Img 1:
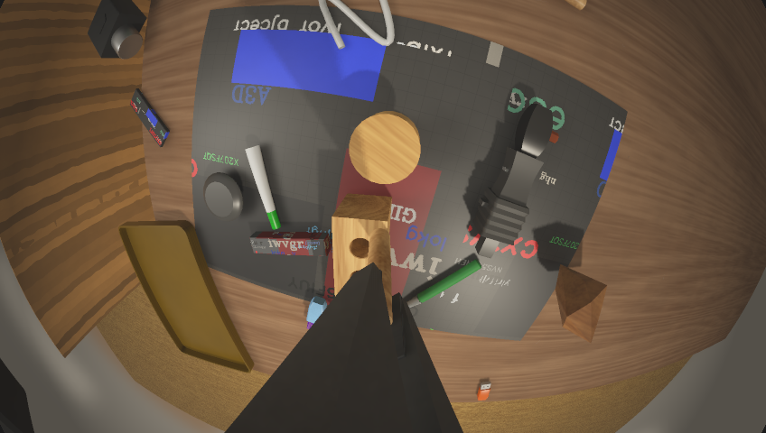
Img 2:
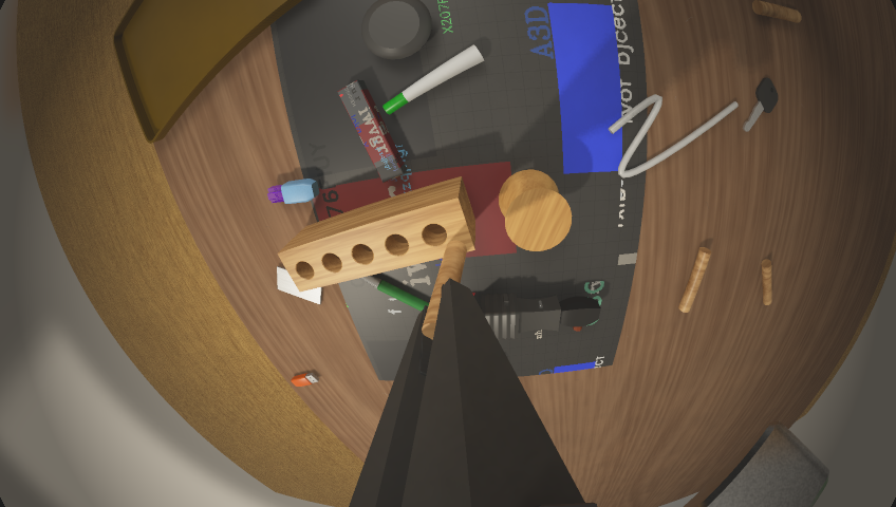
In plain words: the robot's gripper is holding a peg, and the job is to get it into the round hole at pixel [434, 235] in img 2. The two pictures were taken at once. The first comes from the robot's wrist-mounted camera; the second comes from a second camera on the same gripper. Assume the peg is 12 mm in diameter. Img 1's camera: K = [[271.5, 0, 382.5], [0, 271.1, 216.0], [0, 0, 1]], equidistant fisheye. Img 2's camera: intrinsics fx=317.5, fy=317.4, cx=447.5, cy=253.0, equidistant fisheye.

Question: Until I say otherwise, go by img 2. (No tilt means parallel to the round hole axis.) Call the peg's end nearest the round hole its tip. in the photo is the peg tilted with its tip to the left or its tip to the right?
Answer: right
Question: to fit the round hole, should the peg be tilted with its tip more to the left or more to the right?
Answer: left
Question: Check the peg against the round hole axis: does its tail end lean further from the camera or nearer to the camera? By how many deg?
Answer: 7° further
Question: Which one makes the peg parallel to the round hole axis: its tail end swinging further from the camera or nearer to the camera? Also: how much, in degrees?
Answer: 7° nearer
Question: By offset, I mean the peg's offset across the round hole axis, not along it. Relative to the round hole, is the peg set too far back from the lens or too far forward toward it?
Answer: Too far back from the lens, 5.4 mm.
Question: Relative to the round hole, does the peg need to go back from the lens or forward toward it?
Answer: Forward toward the lens, 5.4 mm.
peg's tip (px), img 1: [379, 237]
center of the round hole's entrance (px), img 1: [360, 248]
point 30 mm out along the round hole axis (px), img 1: [351, 277]
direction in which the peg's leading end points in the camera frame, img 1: [0.01, -0.49, 0.87]
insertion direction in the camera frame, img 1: [0.09, -0.39, 0.92]
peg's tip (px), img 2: [456, 249]
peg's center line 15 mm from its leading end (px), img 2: [452, 265]
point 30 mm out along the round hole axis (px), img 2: [426, 262]
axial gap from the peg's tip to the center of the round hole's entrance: 1.0 mm
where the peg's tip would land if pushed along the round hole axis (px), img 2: [456, 248]
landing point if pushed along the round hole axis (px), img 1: [380, 236]
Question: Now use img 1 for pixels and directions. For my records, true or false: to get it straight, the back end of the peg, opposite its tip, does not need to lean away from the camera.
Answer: True
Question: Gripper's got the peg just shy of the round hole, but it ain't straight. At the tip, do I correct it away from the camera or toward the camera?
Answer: Away
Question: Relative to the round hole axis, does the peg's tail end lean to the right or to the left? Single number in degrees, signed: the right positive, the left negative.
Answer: 6
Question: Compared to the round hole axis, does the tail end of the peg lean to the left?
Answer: no
